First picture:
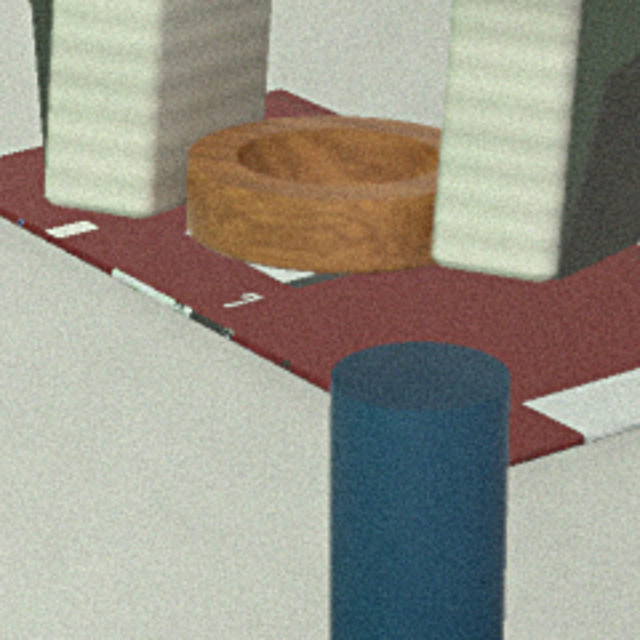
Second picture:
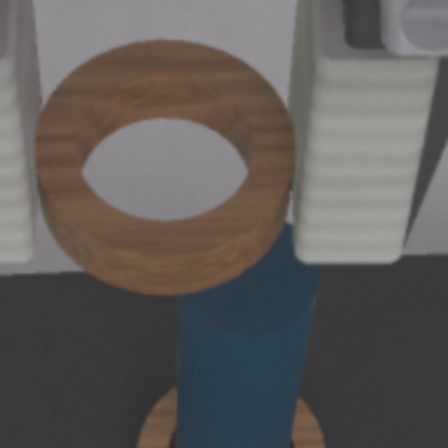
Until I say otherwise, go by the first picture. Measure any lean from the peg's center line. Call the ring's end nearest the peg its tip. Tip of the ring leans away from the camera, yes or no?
No

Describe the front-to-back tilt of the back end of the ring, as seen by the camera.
Leaning away from the camera

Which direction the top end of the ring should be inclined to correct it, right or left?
It should be inclined to the left.

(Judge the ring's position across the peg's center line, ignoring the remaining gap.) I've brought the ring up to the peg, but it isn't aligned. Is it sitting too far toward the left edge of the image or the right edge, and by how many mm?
The left edge, 6 mm

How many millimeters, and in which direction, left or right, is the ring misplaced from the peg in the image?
6 mm, left

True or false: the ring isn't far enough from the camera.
False
